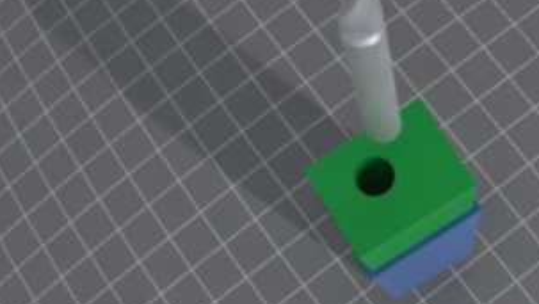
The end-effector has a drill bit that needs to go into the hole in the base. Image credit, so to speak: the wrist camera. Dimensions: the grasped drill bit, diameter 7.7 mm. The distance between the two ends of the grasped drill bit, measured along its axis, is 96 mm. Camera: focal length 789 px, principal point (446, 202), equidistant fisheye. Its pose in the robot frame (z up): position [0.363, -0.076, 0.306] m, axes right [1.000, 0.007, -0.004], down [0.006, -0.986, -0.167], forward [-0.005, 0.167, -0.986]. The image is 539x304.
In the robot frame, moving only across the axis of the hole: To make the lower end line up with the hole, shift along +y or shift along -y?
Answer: -y
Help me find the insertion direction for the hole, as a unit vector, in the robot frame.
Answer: [0.00, 0.00, -1.00]
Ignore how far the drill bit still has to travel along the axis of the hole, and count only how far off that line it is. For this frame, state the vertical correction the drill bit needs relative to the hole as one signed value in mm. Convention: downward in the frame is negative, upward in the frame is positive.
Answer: -9.2 mm
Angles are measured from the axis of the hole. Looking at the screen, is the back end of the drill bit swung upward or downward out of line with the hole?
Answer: upward
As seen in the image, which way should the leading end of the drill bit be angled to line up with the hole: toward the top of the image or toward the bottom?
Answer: top
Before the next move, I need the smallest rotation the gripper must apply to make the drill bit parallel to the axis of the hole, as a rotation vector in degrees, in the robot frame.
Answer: [8, 1, 0]
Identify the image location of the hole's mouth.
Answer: (374, 176)
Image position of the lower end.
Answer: (383, 127)
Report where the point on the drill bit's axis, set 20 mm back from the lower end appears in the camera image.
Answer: (374, 86)
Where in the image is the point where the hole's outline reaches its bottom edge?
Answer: (374, 196)
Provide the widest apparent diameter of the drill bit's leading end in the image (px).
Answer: 29
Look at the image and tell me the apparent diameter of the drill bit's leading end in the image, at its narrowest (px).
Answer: 26
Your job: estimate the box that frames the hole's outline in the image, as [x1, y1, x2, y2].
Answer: [354, 156, 394, 196]
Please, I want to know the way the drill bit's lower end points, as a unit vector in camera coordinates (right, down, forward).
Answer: [0.01, 0.31, 0.95]
